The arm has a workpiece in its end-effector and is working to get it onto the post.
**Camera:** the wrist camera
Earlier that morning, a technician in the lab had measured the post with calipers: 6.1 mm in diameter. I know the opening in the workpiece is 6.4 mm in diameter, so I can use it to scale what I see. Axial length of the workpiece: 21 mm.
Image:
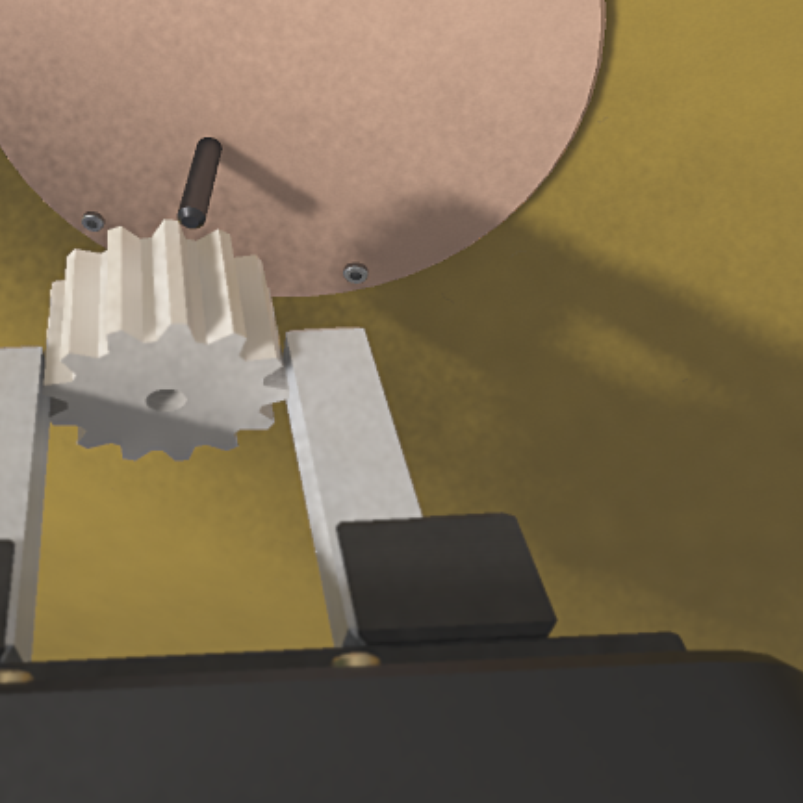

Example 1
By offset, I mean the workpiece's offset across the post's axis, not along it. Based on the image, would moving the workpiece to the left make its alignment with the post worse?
Yes

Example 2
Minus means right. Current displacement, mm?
1.8 mm

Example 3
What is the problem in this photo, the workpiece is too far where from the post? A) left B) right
A

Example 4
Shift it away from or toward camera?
Away

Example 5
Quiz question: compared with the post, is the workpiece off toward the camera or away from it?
Toward it

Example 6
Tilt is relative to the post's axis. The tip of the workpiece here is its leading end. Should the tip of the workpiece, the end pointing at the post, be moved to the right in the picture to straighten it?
Yes
